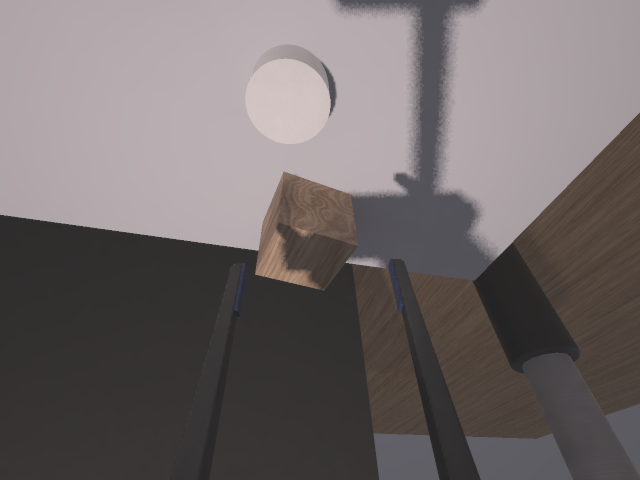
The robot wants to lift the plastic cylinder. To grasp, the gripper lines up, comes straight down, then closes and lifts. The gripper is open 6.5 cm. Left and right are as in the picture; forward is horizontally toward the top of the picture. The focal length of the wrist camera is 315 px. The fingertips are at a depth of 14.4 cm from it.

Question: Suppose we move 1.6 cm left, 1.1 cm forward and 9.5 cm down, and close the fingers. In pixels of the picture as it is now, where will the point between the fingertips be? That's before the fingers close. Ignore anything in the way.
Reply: (289, 139)

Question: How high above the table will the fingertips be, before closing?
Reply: 1.1 cm

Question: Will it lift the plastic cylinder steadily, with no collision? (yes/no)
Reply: no
